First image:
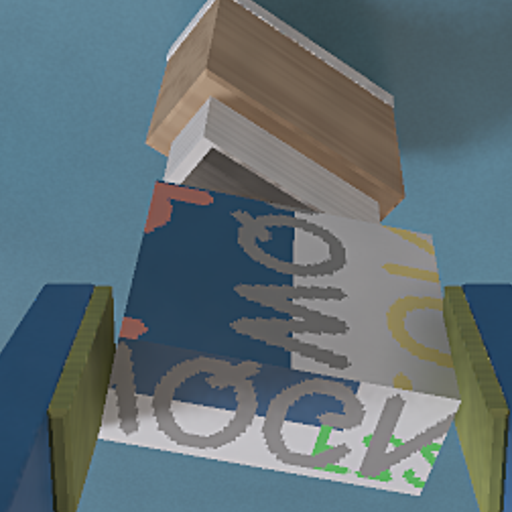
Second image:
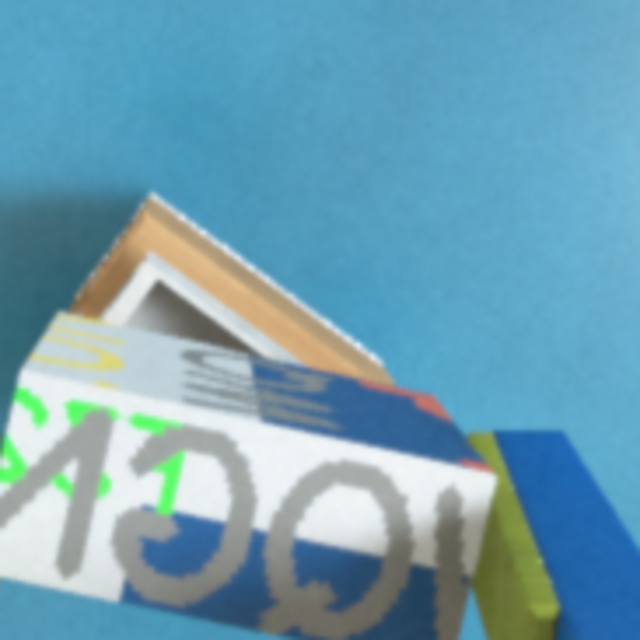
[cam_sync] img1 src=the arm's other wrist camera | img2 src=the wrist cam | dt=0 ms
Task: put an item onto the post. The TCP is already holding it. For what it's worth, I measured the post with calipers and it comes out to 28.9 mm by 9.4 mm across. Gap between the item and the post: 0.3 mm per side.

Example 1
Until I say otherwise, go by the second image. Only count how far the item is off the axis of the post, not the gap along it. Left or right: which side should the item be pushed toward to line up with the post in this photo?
right
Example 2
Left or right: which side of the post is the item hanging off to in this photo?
left
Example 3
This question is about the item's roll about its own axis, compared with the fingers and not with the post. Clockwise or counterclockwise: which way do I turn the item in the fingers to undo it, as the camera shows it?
counterclockwise
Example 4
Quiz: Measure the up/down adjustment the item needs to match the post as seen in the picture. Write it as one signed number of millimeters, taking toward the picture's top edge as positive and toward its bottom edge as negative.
+1.5 mm
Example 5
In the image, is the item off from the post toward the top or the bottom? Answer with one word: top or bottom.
bottom
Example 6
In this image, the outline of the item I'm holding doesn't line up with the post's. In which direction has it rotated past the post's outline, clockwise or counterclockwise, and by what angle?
Counterclockwise, 24°.
